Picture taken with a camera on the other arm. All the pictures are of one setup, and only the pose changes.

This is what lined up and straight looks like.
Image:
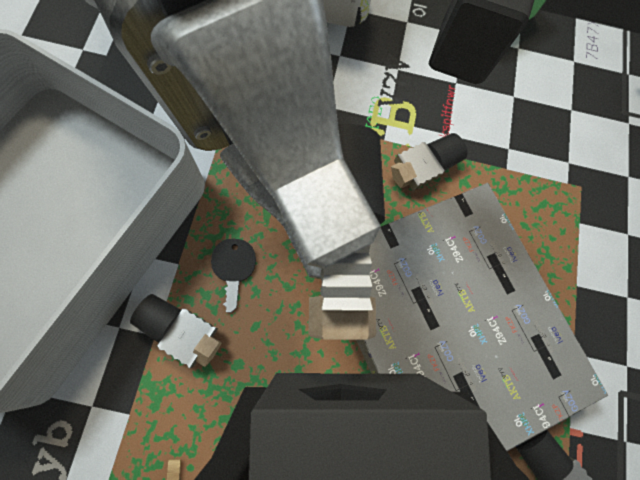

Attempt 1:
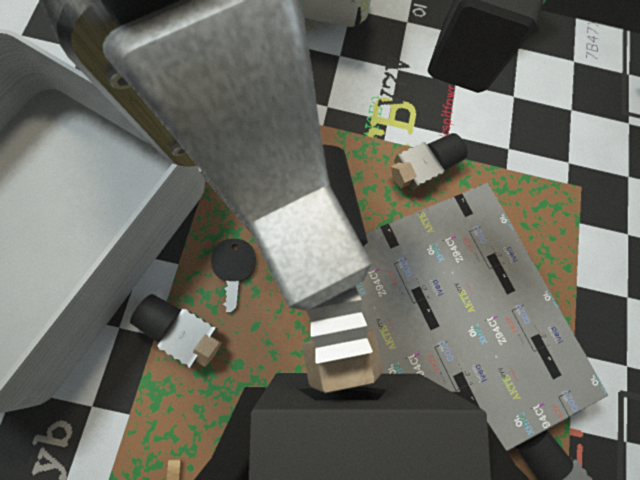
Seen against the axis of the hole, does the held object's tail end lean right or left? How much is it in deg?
11° left
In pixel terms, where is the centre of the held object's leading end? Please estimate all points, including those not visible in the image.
(347, 382)

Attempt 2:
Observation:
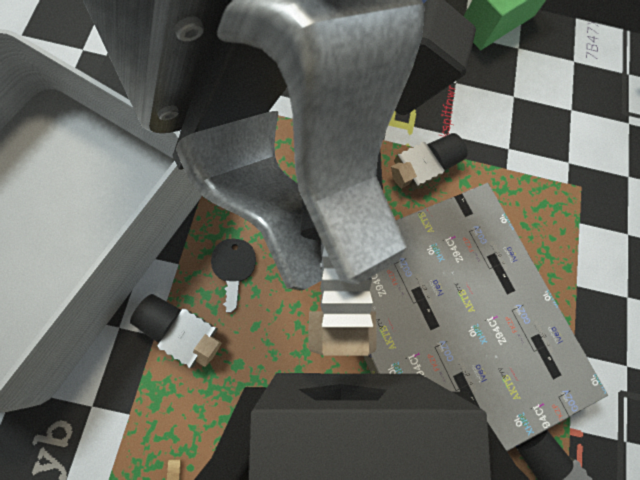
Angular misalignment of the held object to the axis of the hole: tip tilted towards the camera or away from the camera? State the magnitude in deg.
0°
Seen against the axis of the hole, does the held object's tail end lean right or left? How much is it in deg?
0°
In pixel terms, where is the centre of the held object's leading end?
(343, 352)

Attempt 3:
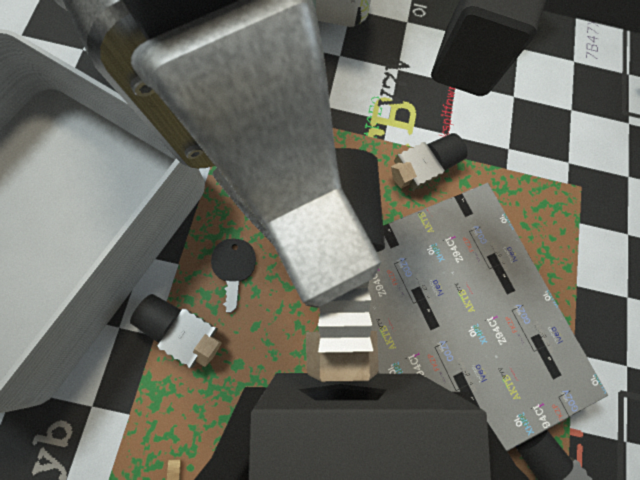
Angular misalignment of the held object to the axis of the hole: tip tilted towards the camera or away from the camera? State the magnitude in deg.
0°
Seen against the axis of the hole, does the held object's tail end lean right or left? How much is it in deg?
1° left
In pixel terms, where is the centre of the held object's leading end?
(343, 376)

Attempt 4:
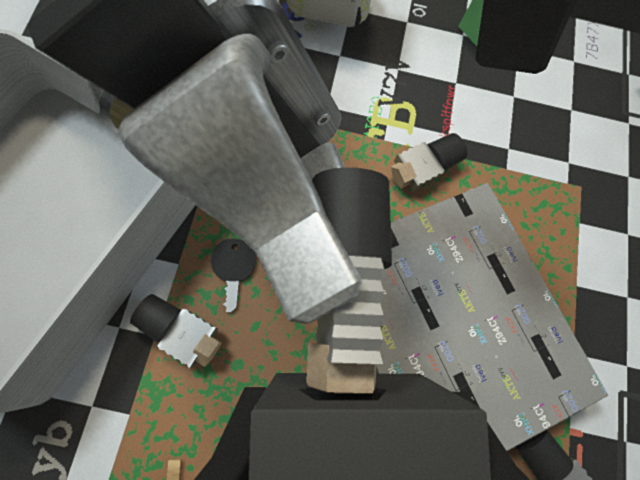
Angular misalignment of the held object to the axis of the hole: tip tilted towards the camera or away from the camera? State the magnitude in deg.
3° towards
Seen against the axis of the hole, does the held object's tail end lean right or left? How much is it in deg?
2° right
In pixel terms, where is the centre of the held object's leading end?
(343, 388)

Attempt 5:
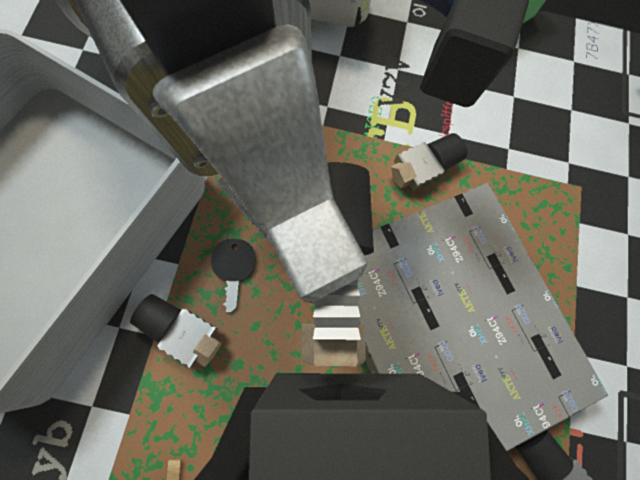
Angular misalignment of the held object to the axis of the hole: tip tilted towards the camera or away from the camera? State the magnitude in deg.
1° towards
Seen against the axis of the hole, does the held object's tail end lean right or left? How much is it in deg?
0°
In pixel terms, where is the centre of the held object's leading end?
(334, 363)

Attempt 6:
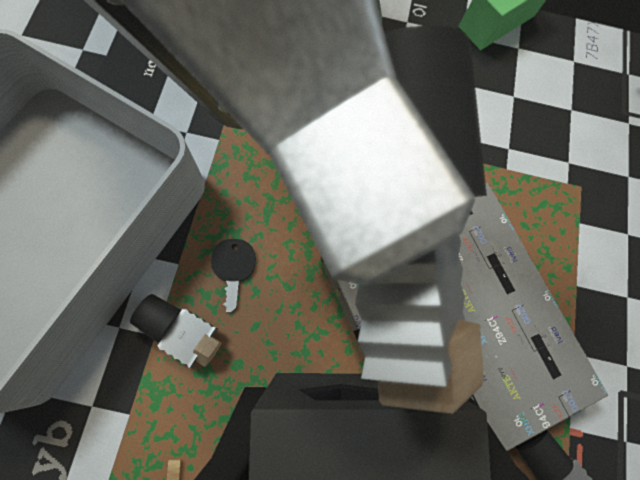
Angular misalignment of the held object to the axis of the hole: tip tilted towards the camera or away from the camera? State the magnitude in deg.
14° away
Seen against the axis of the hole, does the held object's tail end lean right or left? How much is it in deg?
4° left
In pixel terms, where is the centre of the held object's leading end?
(425, 388)

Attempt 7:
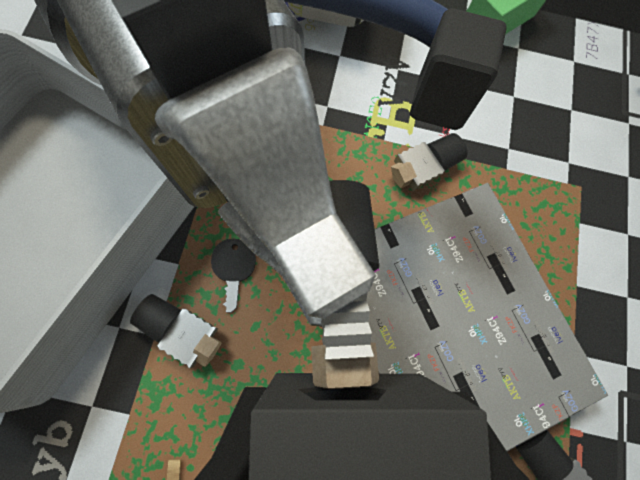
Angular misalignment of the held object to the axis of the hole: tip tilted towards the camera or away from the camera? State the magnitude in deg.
5° towards
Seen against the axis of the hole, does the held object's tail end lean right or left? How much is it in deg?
4° left
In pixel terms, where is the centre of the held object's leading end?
(347, 384)
